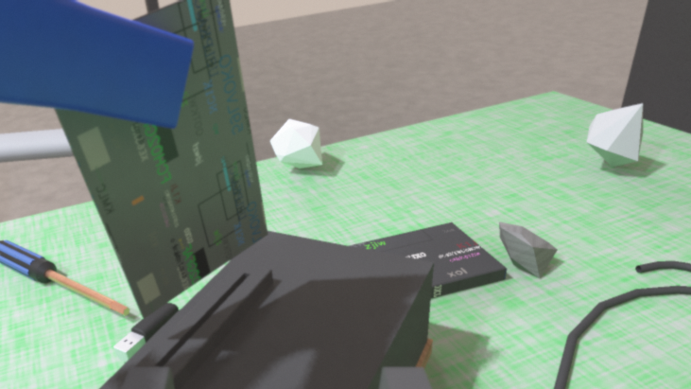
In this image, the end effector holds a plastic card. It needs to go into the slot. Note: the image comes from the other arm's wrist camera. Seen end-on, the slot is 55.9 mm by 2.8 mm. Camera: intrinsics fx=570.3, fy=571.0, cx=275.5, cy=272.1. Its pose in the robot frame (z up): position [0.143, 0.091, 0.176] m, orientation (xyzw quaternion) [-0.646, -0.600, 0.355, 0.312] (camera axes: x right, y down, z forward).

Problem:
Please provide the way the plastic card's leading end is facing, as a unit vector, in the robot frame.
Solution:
[-0.18, 0.04, -0.98]
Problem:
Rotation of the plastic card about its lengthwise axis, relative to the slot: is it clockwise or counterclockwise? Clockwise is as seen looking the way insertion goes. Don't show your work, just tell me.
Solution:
Clockwise
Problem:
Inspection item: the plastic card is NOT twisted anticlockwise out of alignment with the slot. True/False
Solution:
True
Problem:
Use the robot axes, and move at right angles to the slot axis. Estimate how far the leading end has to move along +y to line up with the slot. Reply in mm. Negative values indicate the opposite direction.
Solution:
-2.4
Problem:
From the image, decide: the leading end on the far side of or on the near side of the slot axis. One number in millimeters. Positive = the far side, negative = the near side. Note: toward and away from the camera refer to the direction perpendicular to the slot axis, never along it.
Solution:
4.0
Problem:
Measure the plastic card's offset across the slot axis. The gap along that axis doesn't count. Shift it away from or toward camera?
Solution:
Toward
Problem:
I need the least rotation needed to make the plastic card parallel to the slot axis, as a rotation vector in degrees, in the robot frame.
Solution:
[-2, -11, 0]
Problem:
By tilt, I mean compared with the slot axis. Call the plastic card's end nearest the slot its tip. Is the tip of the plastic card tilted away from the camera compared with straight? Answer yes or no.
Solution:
yes
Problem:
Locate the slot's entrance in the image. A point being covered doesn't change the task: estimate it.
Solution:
(207, 315)
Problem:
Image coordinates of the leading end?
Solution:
(208, 274)
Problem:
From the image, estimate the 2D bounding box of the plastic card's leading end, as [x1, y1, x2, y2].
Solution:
[146, 235, 265, 316]
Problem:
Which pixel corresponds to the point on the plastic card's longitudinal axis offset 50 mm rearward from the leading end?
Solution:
(174, 148)
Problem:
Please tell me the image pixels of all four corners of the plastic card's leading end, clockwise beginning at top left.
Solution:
(146, 315), (263, 235), (265, 236), (147, 316)
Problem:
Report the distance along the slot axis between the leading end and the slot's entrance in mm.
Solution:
14.2 mm
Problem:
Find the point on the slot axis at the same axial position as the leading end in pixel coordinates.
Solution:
(200, 282)
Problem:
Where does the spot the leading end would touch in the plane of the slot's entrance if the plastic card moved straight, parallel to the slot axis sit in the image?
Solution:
(214, 307)
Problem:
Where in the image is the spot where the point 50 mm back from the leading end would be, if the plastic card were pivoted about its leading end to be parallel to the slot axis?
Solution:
(183, 133)
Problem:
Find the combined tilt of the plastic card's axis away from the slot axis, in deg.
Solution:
11 degrees
